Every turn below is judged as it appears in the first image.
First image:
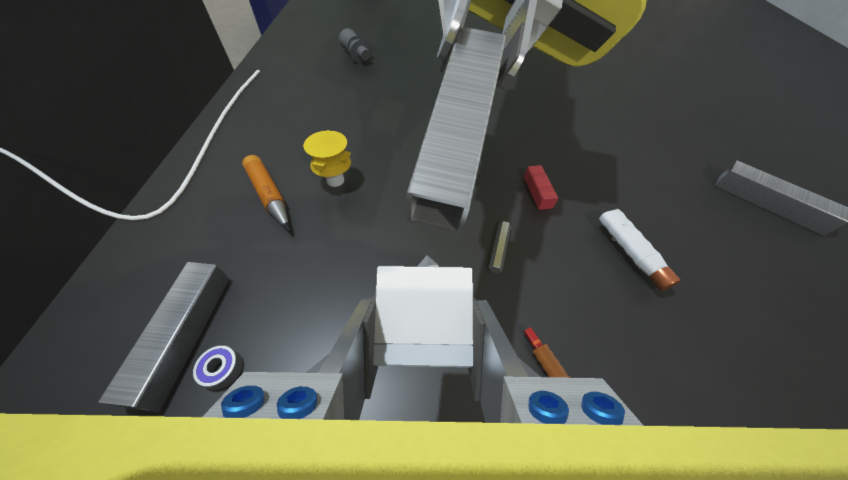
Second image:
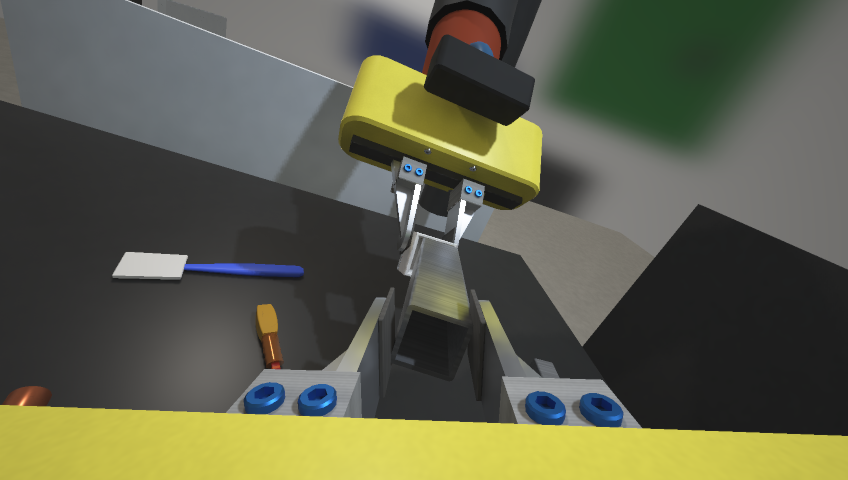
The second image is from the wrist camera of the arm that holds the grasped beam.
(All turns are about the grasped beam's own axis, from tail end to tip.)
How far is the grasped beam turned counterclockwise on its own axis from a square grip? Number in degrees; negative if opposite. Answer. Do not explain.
+17.6
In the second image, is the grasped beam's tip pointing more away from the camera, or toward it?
Away
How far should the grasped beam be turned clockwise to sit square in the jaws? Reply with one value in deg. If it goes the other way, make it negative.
+17.6
